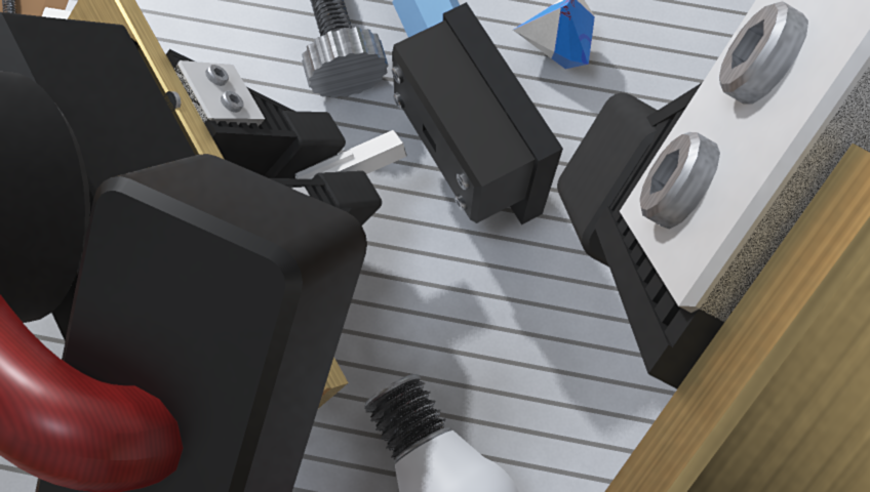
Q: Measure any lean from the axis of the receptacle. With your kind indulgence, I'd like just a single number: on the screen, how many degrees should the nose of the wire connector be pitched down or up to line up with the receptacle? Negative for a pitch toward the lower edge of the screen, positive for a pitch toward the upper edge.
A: +3°
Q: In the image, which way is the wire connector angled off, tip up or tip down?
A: Tip down
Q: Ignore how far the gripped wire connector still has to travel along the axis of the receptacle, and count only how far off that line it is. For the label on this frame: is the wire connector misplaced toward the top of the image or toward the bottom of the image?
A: Top
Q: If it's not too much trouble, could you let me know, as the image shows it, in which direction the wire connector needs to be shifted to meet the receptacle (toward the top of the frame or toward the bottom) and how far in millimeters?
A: Toward the bottom of the frame, 2.3 mm
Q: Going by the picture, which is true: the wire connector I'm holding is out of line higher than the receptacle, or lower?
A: higher
